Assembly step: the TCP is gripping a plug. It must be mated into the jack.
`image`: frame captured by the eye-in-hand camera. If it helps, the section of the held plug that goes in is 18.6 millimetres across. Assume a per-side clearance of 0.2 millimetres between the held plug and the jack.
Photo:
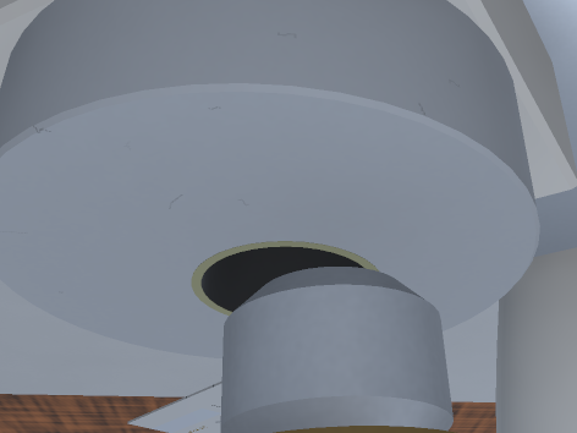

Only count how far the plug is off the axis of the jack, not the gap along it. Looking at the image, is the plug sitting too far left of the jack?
No
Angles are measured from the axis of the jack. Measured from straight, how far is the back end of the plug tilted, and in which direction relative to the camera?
2°, away from the camera
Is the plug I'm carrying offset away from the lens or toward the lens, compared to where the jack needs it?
It's offset toward the lens.
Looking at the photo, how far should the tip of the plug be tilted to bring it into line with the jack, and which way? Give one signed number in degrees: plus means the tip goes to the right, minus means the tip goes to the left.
2°
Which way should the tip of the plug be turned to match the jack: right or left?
Right
